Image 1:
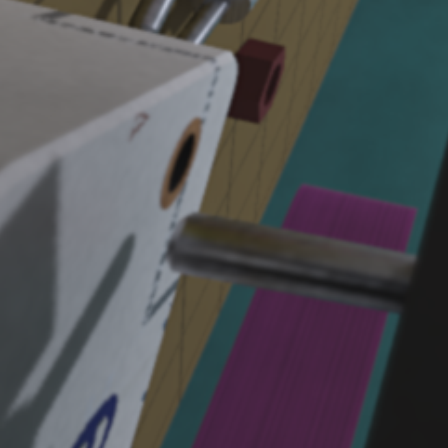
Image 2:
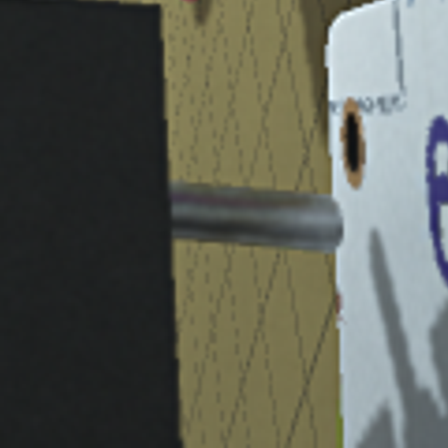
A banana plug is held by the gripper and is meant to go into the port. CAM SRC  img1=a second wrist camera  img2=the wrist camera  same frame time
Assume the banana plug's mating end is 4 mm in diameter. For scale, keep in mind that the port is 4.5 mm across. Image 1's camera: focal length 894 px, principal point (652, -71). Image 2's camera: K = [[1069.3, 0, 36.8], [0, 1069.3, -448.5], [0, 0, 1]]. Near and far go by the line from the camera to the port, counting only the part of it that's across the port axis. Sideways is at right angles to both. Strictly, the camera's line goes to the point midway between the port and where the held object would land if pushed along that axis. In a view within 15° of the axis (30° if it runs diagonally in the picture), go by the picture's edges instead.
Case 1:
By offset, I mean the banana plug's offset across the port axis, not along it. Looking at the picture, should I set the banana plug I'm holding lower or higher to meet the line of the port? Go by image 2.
higher
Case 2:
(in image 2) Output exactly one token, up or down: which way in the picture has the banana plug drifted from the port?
down
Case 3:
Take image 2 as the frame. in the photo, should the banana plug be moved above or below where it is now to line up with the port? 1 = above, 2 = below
1
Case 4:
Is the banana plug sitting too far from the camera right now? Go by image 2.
No
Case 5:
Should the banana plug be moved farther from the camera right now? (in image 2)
Yes
